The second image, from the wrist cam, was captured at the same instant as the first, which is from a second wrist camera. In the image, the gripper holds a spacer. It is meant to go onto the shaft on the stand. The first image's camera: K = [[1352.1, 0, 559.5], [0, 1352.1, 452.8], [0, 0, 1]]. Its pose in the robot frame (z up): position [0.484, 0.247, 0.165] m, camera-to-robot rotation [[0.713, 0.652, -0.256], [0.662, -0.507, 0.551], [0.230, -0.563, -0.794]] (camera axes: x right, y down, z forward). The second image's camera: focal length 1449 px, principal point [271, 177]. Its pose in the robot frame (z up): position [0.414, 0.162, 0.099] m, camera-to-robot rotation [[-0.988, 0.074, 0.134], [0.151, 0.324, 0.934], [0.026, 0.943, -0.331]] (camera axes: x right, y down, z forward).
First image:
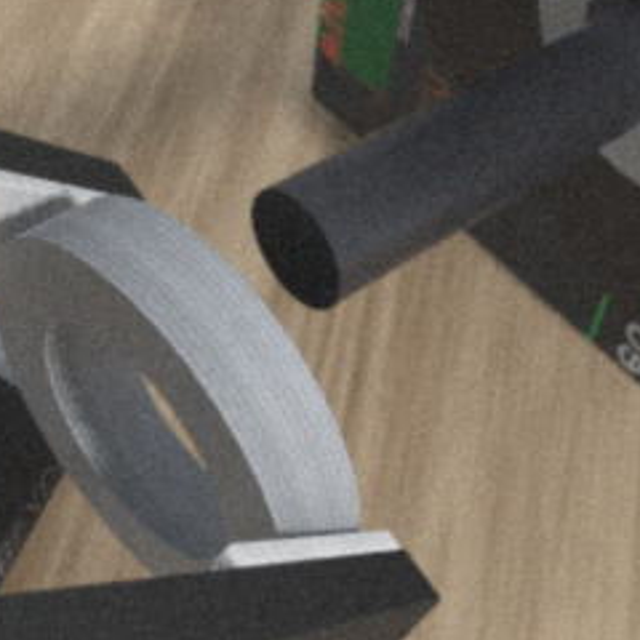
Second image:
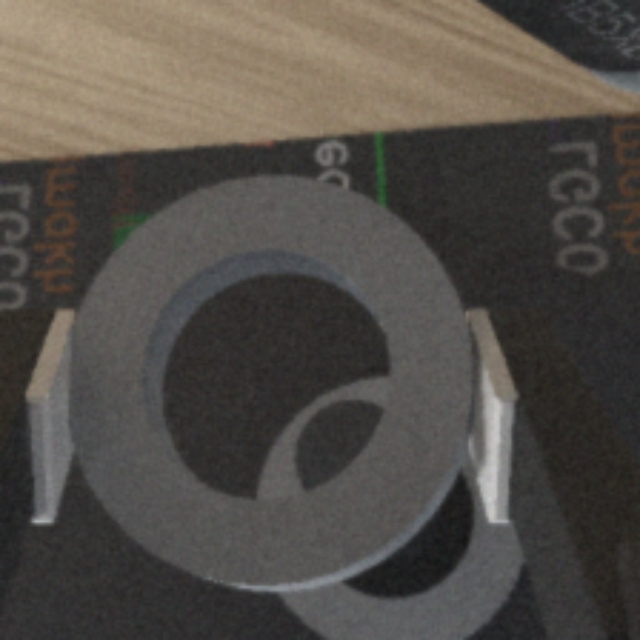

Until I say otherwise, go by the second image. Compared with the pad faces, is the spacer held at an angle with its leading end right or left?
right

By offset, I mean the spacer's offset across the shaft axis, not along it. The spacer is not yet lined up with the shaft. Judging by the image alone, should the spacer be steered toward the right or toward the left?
Toward the right

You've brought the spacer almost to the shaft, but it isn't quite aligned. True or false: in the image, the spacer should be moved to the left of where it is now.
False

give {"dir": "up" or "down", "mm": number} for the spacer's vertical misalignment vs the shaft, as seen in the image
{"dir": "up", "mm": 4.5}

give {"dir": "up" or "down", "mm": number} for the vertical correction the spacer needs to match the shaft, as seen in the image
{"dir": "down", "mm": 4.5}

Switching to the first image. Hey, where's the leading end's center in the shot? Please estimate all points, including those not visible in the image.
[210, 397]

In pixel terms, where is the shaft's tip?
[295, 250]

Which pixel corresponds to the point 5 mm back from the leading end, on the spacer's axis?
[159, 428]

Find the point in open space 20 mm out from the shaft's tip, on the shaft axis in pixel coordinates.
[92, 362]

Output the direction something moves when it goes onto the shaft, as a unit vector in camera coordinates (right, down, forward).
[0.66, -0.51, 0.55]

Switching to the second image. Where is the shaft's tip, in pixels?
[352, 457]

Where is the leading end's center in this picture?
[278, 387]

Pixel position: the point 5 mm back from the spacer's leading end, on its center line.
[269, 377]

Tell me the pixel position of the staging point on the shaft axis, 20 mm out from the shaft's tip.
[329, 423]

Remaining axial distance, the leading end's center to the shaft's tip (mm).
12.9 mm

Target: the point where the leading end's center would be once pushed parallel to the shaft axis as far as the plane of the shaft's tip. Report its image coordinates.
[297, 412]

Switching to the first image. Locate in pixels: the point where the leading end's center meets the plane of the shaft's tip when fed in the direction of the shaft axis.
[331, 324]

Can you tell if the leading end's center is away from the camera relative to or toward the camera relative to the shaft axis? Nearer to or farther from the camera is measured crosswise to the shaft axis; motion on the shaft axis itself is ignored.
away

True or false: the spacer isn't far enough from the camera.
False
